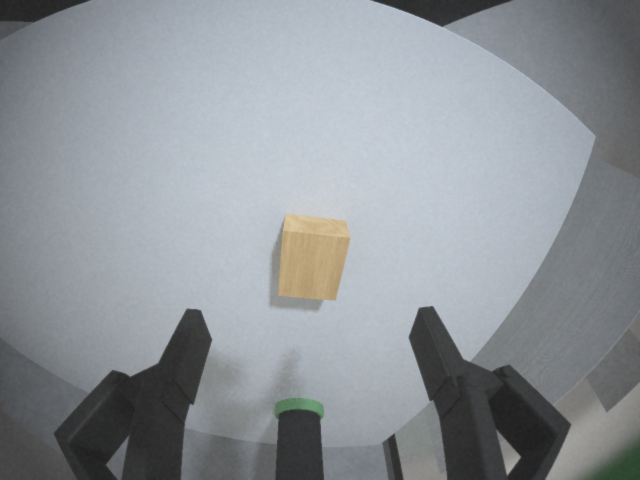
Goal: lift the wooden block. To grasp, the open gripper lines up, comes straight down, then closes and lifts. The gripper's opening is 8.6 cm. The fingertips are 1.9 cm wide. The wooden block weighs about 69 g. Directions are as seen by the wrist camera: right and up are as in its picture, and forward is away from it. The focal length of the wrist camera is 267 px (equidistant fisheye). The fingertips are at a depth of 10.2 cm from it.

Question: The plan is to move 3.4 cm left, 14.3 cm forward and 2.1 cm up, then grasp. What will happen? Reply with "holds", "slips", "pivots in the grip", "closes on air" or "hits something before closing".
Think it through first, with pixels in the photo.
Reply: Open fingertips: [234, 255] and [325, 254]
Their height above the table: 0.7 cm
Way in: a finger hits the wooden block at [327, 261].
Answer: hits something before closing

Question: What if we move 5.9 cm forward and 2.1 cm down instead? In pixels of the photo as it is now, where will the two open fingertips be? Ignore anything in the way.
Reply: [246, 328] and [380, 326]

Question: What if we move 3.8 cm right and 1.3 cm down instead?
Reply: [298, 359] and [483, 340]

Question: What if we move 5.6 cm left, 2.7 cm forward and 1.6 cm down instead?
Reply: [144, 327] and [286, 337]

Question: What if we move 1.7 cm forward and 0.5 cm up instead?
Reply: [220, 305] and [401, 303]

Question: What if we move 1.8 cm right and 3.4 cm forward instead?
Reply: [264, 308] and [423, 303]

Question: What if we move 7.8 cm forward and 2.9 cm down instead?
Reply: [254, 330] and [374, 328]

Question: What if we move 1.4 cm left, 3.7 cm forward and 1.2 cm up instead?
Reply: [209, 283] and [366, 283]

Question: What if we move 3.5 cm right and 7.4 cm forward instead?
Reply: [301, 293] and [423, 289]
